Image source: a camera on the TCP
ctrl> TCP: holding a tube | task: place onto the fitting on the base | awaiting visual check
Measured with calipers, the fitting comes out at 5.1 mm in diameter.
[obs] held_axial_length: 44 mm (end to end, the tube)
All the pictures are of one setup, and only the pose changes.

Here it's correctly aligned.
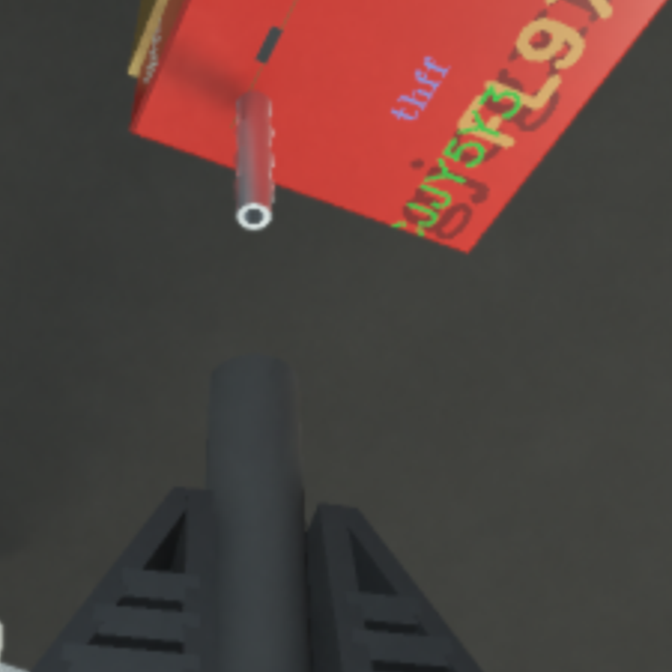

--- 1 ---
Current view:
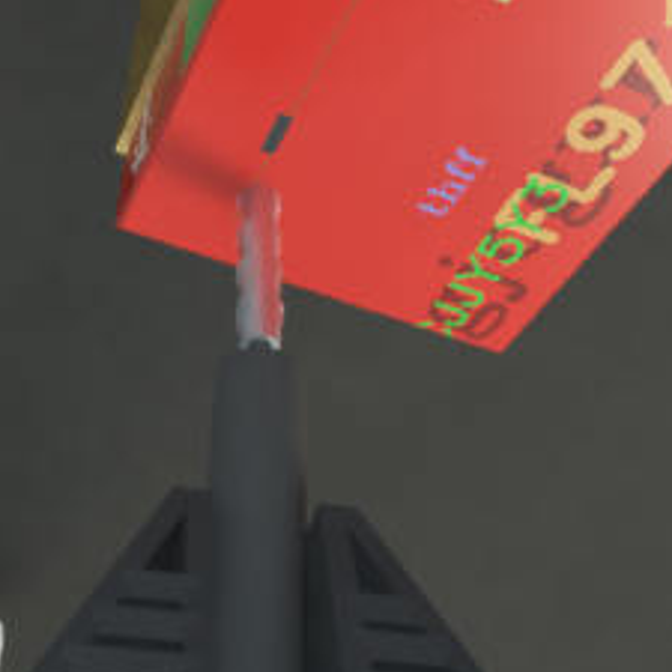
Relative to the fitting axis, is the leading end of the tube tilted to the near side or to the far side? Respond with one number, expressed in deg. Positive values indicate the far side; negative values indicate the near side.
-6

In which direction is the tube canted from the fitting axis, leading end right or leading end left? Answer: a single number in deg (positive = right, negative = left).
2

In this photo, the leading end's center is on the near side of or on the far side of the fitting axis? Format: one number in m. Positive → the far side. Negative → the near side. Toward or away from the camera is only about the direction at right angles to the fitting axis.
0.0000

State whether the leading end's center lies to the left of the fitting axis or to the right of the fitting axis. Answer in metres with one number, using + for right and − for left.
0.0000
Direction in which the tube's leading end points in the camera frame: [0.03, -0.76, 0.65]

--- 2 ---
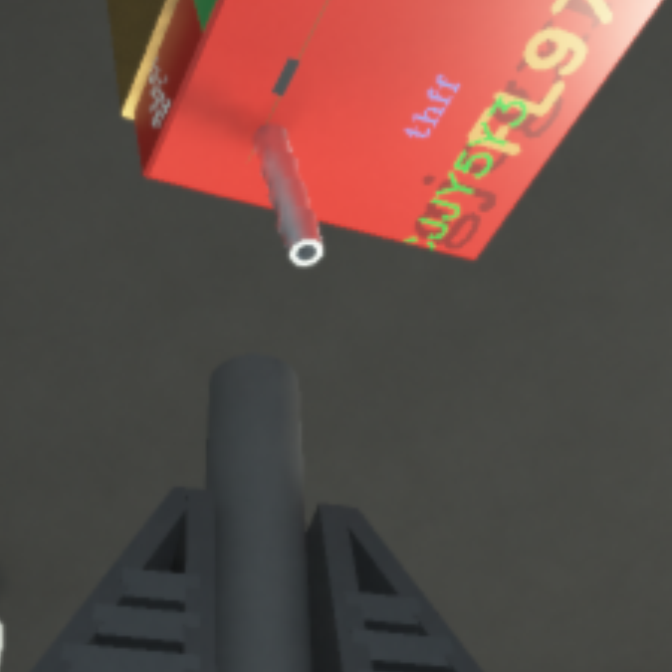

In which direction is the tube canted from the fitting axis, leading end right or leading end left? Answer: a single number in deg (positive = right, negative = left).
9

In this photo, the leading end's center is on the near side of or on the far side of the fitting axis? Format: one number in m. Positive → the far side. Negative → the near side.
-0.0041

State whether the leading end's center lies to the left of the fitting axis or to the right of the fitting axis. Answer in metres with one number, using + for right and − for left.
-0.0092
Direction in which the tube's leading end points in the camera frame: [0.00, -0.69, 0.73]

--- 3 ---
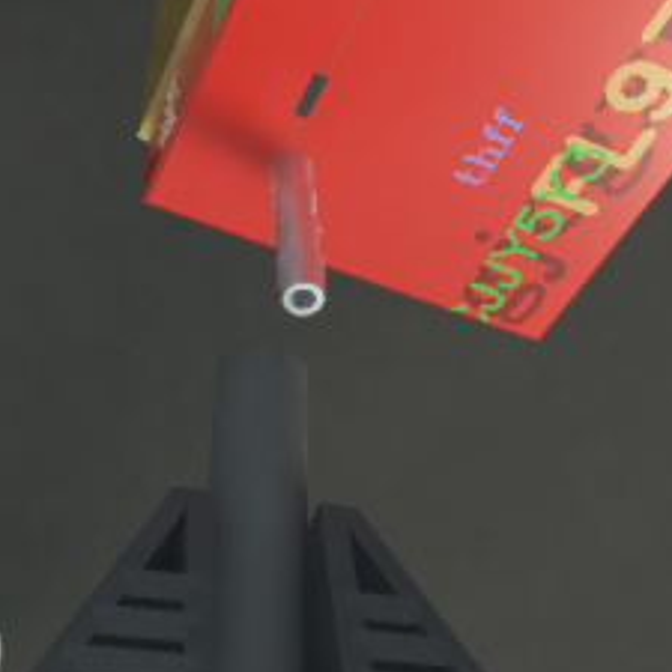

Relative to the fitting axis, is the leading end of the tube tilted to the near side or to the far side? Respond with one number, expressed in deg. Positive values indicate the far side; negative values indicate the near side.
-12

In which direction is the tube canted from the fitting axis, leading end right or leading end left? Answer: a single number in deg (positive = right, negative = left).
4

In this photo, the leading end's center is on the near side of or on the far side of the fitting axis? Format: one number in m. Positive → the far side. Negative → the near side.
0.0065

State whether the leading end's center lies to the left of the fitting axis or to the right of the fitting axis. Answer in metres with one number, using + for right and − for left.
-0.0045
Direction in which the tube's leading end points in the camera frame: [0.04, -0.77, 0.63]

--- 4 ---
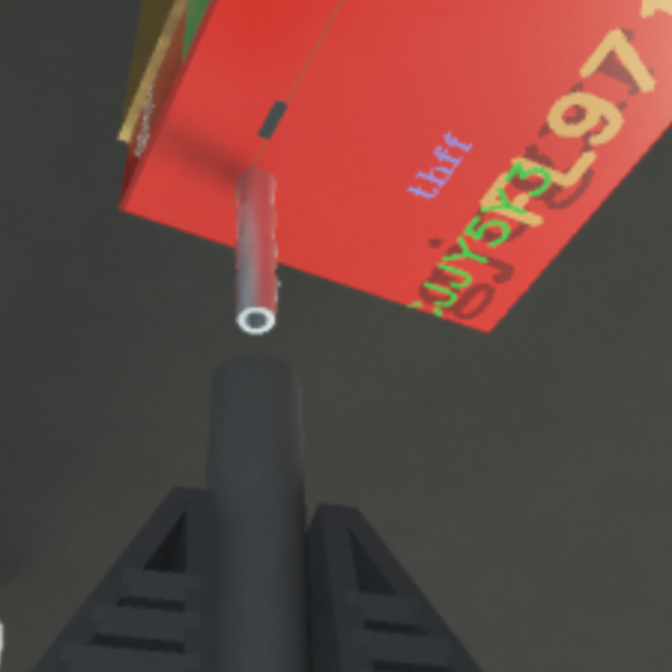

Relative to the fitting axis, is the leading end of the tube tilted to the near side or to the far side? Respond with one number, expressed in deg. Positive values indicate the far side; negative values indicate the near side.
0

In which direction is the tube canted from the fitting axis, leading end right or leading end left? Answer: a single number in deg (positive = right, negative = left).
0

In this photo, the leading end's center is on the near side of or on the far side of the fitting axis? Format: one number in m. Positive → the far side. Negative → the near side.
-0.0001

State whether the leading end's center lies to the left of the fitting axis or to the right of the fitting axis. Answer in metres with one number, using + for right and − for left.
-0.0001
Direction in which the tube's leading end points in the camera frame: [0.01, -0.69, 0.73]

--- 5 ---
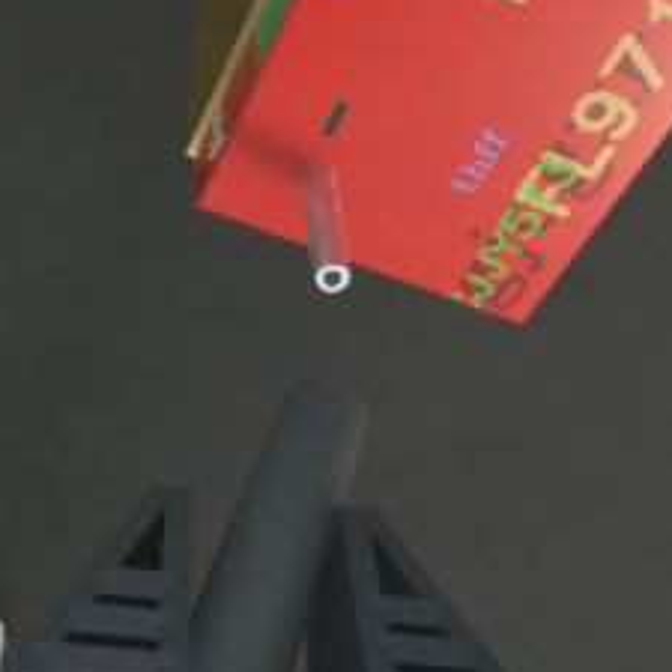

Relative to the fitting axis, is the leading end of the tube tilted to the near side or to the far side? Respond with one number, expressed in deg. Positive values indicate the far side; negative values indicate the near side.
6

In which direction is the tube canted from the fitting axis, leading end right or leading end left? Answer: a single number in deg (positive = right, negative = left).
17

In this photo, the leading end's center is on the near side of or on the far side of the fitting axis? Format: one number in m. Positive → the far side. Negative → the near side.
-0.0009

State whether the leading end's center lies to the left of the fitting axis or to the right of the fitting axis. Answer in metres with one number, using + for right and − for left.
-0.0027
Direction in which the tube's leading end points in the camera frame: [0.29, -0.53, 0.80]

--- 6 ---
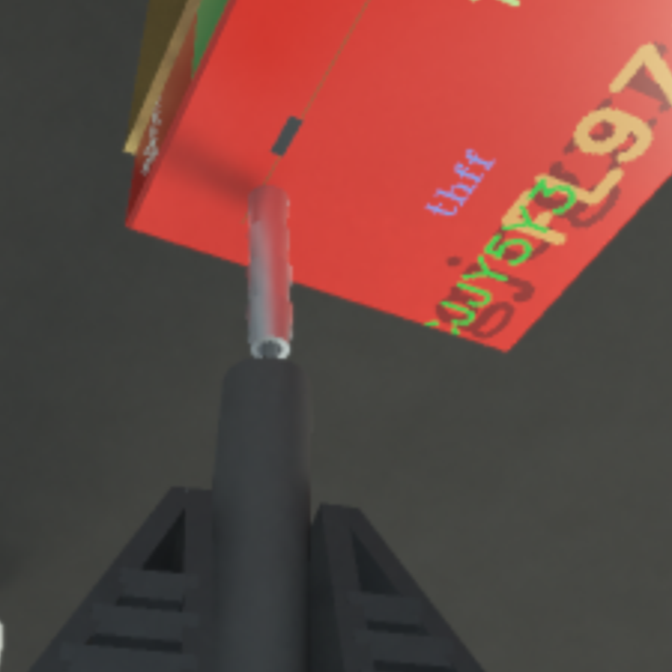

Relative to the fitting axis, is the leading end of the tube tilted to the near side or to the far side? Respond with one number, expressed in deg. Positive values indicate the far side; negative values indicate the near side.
2

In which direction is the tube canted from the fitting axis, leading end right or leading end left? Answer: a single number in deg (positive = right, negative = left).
3

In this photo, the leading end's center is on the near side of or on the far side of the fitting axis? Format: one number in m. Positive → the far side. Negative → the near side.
0.0012

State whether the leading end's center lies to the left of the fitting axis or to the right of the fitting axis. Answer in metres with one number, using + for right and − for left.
-0.0003
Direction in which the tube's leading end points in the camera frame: [0.05, -0.68, 0.74]

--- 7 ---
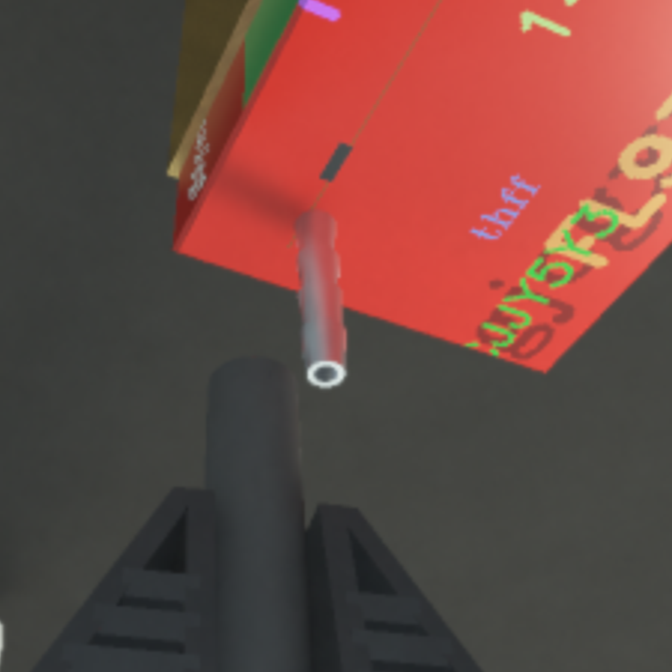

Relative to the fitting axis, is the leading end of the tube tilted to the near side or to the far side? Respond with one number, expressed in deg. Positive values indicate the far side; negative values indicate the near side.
1

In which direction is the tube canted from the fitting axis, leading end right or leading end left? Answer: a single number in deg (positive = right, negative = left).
-1

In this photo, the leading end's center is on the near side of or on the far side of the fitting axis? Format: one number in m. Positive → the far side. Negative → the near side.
-0.0019

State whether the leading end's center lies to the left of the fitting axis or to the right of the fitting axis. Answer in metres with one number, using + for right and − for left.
-0.0075
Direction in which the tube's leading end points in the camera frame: [-0.01, -0.67, 0.74]
